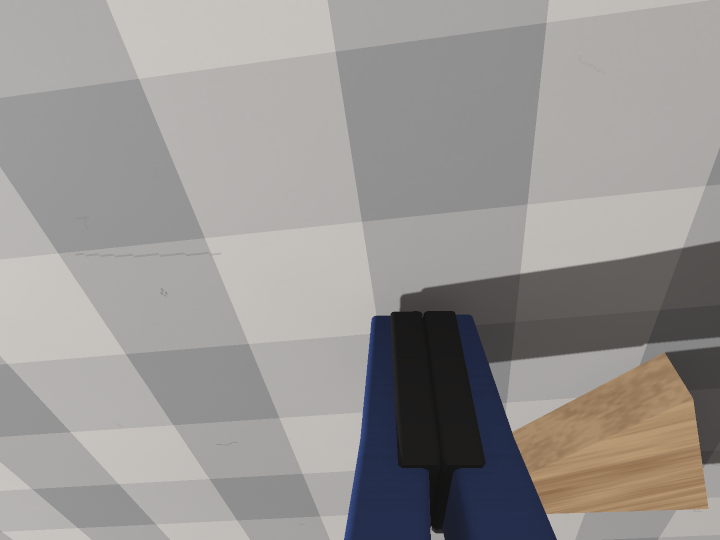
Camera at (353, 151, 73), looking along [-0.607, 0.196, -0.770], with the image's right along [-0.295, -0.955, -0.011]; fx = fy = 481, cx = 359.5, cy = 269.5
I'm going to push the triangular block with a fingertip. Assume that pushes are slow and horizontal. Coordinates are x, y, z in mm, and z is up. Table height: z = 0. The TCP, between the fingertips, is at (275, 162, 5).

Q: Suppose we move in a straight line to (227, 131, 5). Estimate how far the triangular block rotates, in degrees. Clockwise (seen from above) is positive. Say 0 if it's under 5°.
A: 0
